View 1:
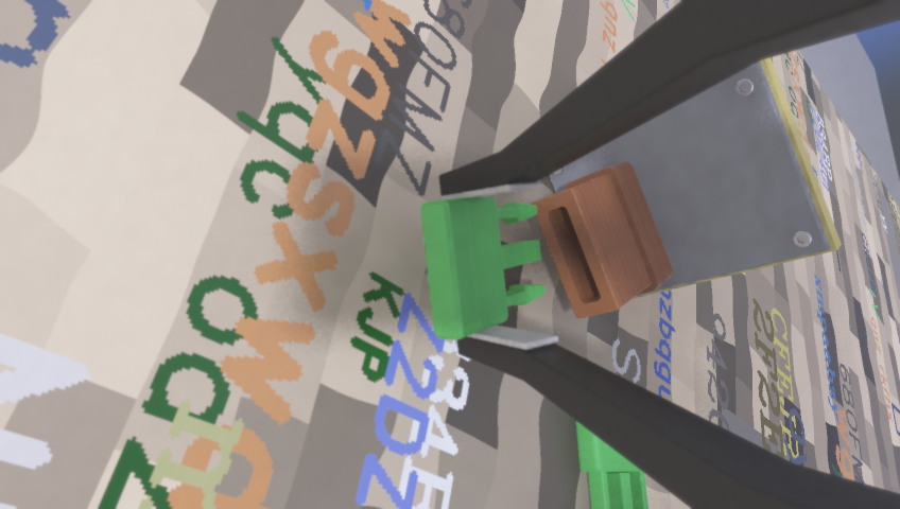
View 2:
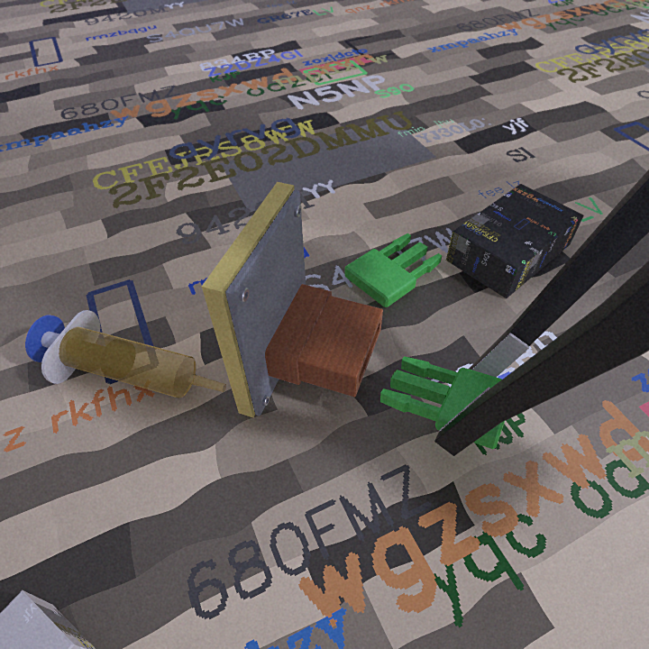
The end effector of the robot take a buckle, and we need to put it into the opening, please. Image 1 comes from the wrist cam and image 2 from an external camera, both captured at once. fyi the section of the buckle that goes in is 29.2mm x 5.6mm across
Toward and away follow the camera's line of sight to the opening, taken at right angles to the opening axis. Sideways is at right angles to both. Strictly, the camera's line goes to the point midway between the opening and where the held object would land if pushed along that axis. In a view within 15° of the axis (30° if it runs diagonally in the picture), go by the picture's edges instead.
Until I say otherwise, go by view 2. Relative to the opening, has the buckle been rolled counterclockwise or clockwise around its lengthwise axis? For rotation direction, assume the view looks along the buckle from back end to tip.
Clockwise

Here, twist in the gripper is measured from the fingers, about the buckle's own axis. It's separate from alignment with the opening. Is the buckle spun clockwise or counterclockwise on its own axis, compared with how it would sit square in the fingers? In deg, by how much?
0 degrees

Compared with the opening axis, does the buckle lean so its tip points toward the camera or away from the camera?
Away
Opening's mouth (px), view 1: [573, 255]
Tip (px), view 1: [532, 250]
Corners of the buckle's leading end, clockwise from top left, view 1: [519, 206], [536, 204], [545, 293], [528, 294]
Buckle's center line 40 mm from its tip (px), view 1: [456, 267]
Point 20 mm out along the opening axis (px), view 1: [539, 274]
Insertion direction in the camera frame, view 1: [0.62, -0.26, 0.74]
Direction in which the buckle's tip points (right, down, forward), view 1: [0.57, -0.11, 0.82]
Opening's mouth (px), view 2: [369, 352]
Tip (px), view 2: [392, 378]
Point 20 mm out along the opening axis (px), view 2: [415, 364]
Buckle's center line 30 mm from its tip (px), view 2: [462, 400]
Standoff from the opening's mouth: 12.5 mm
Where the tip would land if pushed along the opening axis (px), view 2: [364, 370]
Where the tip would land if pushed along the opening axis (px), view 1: [553, 239]

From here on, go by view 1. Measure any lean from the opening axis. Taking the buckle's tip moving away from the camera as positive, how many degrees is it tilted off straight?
8°

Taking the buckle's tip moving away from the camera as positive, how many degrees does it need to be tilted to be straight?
-8°
